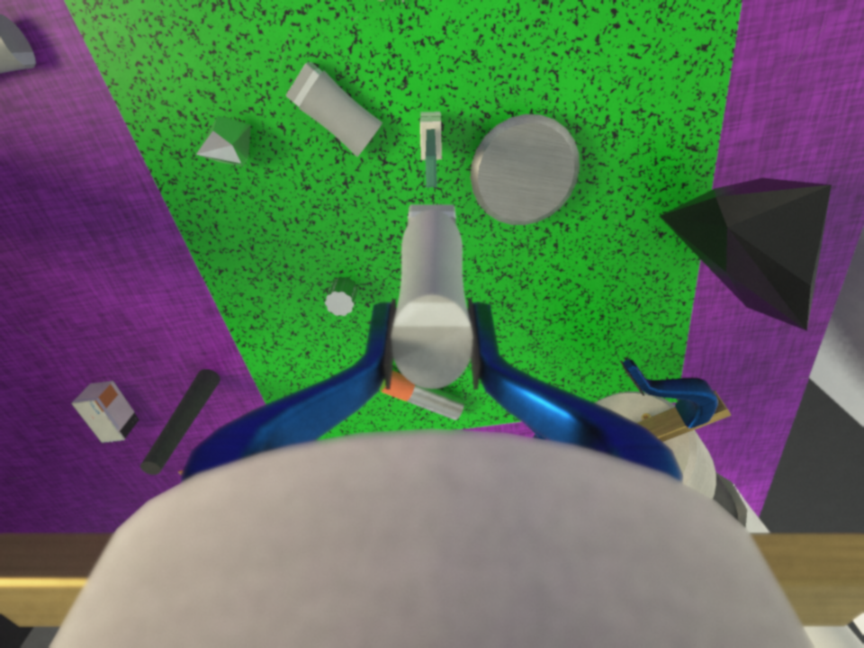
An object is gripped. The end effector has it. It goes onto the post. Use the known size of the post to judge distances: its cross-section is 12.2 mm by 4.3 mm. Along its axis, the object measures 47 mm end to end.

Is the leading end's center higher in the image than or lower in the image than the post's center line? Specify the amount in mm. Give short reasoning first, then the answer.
Leading end at (432, 238), post at (431, 172)
Gap along the axis ≈ 63.9 mm
Pushed straight on, it lands at (431, 177)
Its miss has a component of 4.6 px toward the bottom of the picture
Scale that way ≈ 2.56 px/mm
Offset = 4.6 / 2.56 = 1.8 mm
Answer: Lower, 1.8 mm

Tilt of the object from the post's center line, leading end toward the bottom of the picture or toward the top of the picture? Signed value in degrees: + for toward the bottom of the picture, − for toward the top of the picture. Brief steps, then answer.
Leading end at (432, 238)
30 mm back along its center line: (432, 298)
If it were straight, that would be at (432, 289)
The difference has a component of 8.9 px toward the bottom of the picture
At about 3.9 px/mm, that's 8.9 / 3.9 = 2.3 mm
Its rear end leans asin(2.3 / 30) = 4° that way, so its leading end points toward the top of the picture
Answer: -4

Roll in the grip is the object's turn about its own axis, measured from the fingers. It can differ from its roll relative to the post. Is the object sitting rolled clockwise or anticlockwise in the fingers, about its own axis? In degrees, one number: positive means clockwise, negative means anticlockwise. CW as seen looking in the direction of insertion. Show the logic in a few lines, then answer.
Across its leading end, its midline runs from (410, 238) to (453, 238)
Square in the fingers, that would run from (410, 238) to (453, 238)
So it's rolled about 0°
Answer: 0

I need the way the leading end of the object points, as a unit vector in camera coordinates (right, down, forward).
[0.00, -0.60, 0.80]

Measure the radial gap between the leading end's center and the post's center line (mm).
1.8 mm
